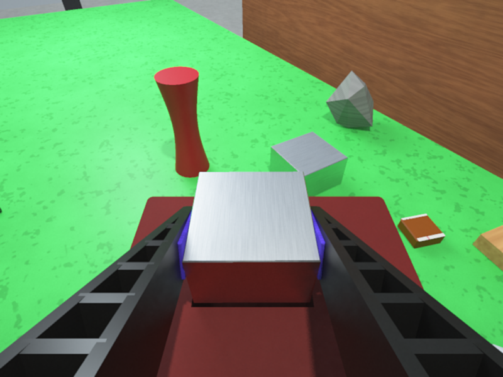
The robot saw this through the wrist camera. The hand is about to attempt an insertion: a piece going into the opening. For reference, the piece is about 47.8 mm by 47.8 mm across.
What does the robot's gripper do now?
It's lined up and straight, so guide it straight in.
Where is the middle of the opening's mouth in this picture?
[252, 254]
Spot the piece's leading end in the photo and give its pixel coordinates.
[251, 254]
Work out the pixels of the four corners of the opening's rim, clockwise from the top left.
[204, 214], [299, 214], [314, 307], [191, 307]
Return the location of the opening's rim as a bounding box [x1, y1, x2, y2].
[191, 214, 314, 307]
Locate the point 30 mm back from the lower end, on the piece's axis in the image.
[251, 211]
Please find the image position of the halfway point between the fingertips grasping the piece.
[251, 221]
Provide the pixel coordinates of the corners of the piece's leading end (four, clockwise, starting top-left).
[206, 216], [297, 215], [309, 302], [194, 303]
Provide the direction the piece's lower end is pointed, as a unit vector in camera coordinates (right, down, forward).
[0.01, 0.73, 0.69]
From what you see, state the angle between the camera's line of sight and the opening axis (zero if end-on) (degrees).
34°
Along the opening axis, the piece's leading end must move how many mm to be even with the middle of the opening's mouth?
1.6 mm
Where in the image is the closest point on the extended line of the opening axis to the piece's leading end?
[252, 253]
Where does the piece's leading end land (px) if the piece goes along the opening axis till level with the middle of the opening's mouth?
[251, 256]
